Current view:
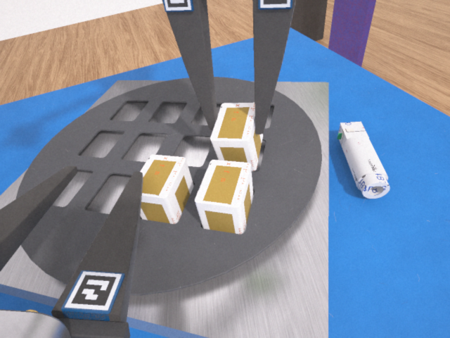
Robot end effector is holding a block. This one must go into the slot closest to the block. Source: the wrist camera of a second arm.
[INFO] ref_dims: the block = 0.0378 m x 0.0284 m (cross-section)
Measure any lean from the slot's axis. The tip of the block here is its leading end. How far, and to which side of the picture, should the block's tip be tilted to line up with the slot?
6° to the left
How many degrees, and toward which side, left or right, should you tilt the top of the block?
6 degrees, right
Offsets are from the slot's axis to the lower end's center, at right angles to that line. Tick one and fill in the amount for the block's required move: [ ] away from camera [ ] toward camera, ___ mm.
Away from camera, 2.0 mm
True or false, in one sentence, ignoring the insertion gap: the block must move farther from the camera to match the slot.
True, it must move farther from the camera.
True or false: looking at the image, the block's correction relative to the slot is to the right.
True
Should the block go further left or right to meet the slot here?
right
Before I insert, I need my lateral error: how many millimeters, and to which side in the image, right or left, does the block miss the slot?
1.3 mm, left
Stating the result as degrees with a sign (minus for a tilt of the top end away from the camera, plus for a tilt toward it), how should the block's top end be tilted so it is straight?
-8°
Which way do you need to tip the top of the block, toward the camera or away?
away
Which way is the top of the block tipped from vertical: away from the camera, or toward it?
toward
